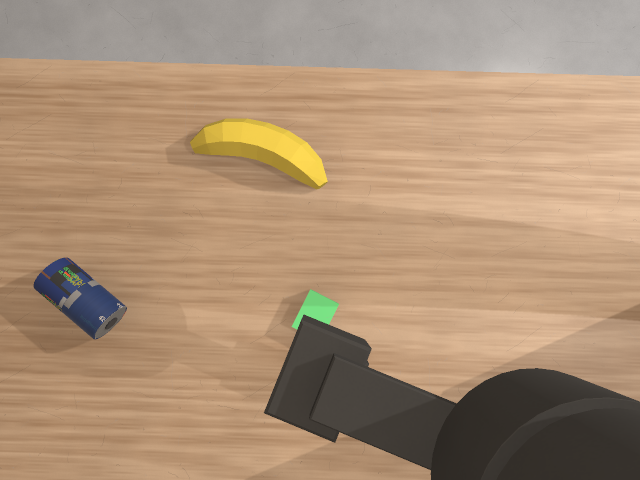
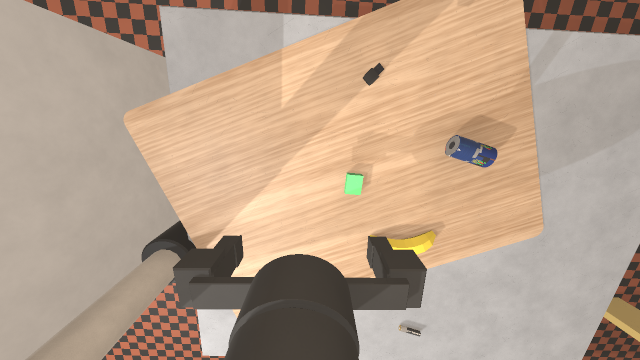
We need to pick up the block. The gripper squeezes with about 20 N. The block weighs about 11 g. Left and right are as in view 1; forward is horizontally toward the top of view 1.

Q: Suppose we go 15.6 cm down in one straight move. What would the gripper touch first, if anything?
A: Nothing
